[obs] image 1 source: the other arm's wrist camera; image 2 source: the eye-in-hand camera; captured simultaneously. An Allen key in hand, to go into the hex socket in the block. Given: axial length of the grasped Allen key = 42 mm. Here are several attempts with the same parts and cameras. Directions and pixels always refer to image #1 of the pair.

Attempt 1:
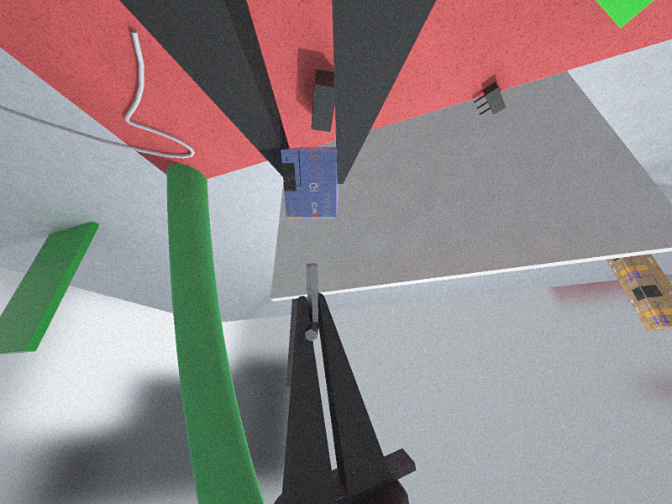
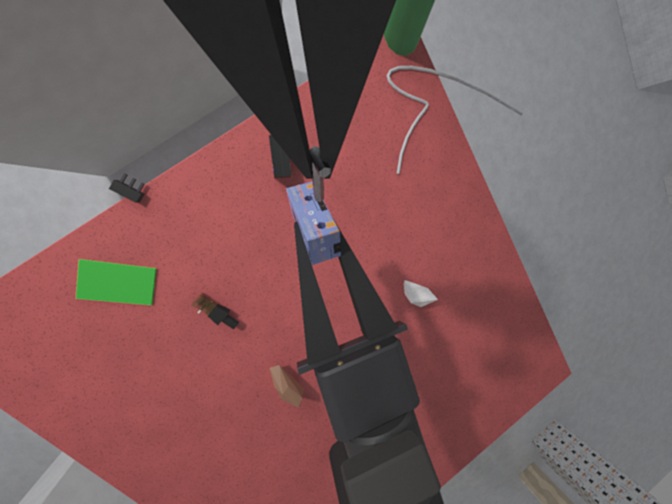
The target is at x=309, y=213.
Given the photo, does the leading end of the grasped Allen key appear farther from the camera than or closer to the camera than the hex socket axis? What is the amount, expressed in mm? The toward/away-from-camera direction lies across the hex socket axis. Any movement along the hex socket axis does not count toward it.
Closer, 3 mm
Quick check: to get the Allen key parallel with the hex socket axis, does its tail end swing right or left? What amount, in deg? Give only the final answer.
Right, 1 degree

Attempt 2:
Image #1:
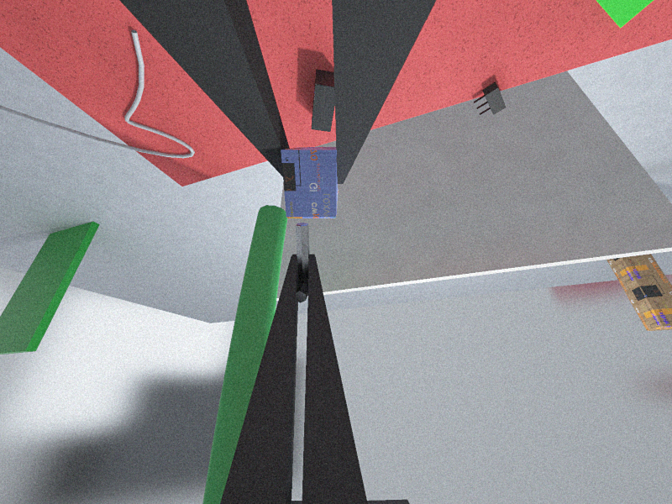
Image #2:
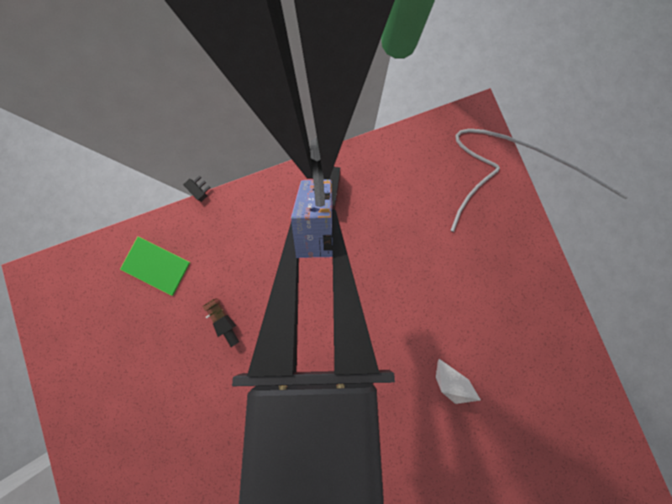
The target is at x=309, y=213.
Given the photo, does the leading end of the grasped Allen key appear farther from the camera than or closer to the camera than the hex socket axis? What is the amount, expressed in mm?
Closer, 3 mm
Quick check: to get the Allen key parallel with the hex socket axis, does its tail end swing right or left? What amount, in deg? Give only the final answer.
Right, 1 degree

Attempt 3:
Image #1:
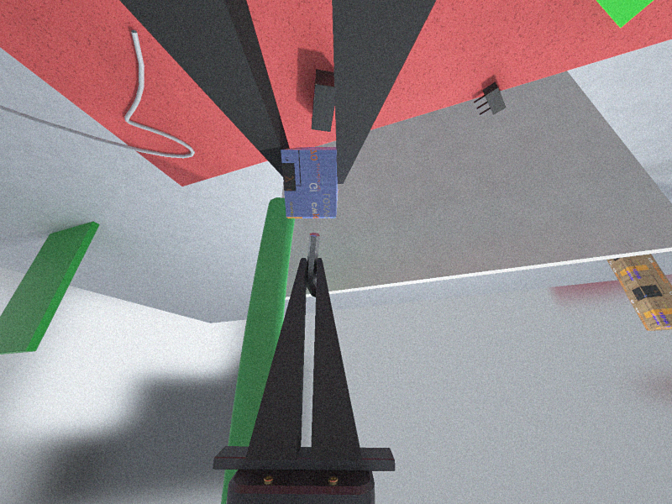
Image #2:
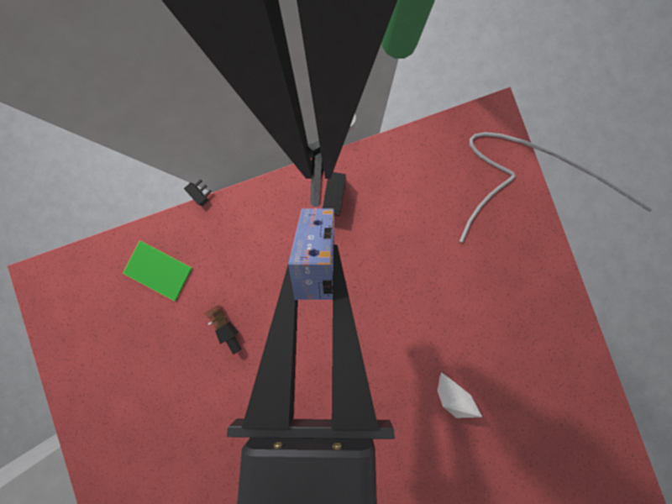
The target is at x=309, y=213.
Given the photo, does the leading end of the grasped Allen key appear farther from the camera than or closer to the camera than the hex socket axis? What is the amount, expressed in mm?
Farther, 24 mm
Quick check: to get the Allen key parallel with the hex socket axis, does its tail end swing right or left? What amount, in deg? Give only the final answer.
Right, 7 degrees

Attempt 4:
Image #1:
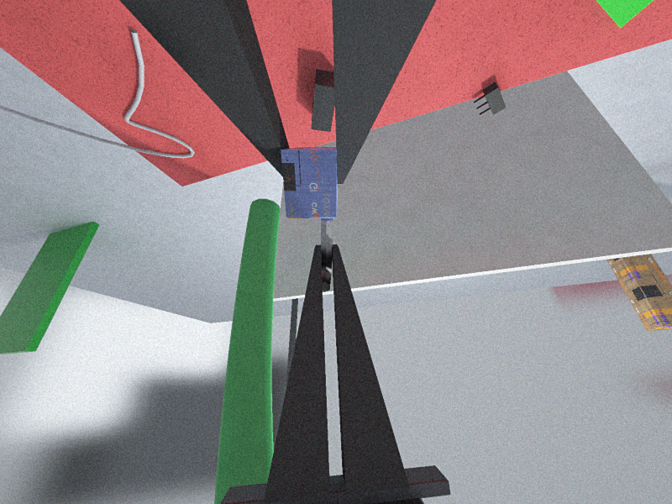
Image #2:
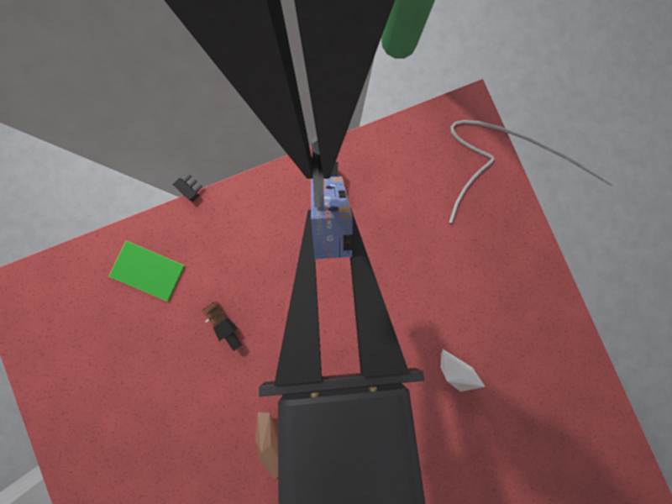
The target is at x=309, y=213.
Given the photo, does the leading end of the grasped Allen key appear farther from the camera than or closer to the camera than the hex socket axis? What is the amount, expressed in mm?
Closer, 1 mm
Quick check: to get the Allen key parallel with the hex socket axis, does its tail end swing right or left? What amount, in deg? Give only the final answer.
Right, 1 degree
